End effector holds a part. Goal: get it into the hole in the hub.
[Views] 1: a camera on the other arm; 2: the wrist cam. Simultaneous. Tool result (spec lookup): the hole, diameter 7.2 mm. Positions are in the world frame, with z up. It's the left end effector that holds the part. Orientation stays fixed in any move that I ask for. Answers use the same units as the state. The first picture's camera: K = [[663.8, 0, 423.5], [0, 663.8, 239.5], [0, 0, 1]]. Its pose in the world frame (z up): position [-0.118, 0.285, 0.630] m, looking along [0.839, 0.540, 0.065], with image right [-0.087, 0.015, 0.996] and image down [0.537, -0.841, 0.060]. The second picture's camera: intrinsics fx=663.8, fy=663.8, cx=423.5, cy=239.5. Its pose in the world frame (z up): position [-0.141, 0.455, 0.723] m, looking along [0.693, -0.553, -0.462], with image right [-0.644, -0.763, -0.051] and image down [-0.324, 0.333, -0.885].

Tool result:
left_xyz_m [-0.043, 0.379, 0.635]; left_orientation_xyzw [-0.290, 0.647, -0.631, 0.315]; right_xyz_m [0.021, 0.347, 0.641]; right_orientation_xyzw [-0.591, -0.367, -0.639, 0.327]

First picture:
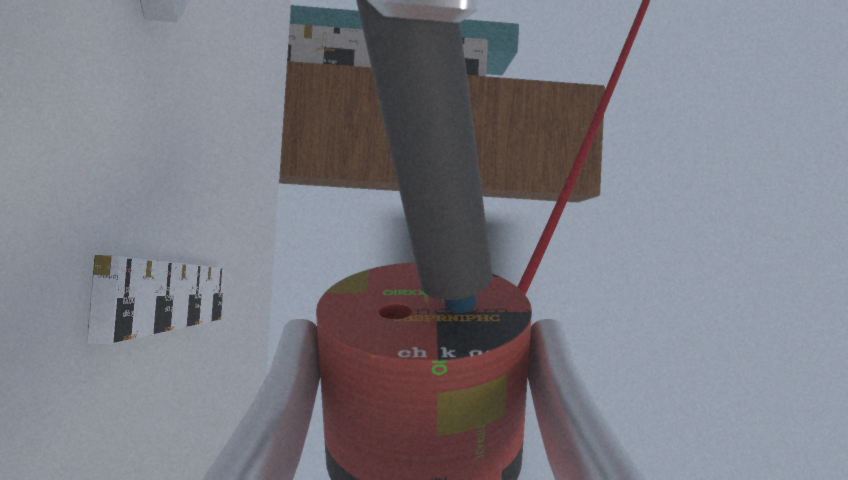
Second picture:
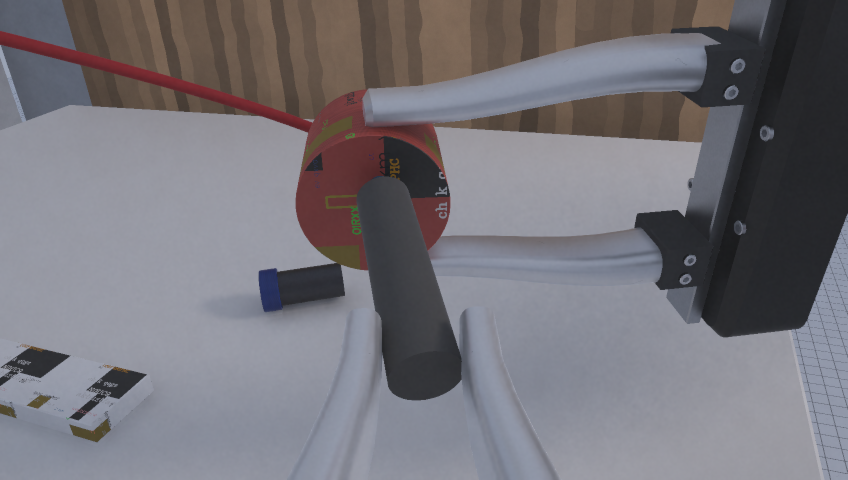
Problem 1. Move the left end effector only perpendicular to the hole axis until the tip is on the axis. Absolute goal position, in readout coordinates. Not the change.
[-0.042, 0.378, 0.621]
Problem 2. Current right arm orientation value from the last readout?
[-0.591, -0.367, -0.639, 0.327]
